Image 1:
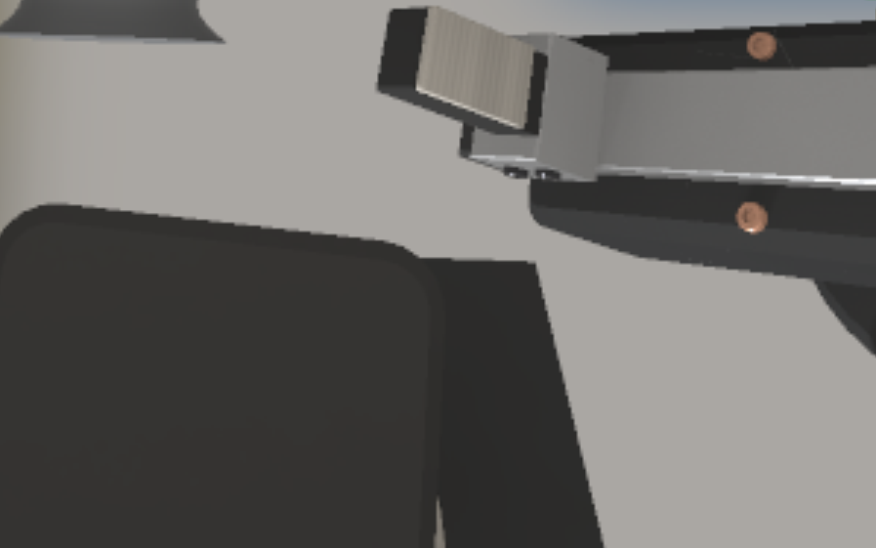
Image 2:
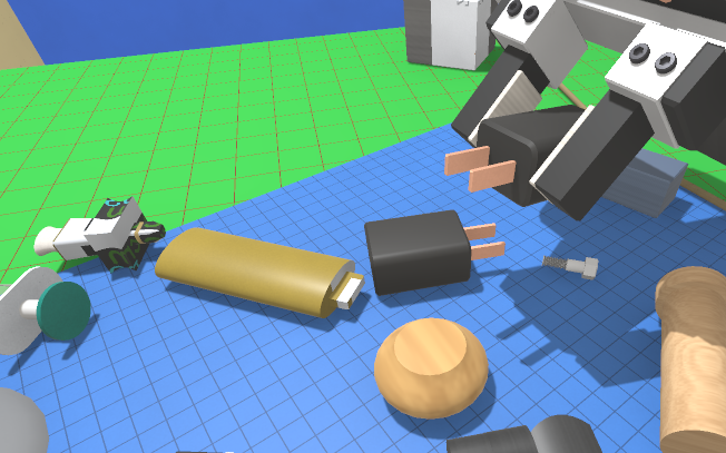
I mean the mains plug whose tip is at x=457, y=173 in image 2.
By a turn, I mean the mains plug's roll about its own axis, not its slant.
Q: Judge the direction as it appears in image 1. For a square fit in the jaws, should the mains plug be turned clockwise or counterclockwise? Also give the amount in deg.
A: Counterclockwise, 4°
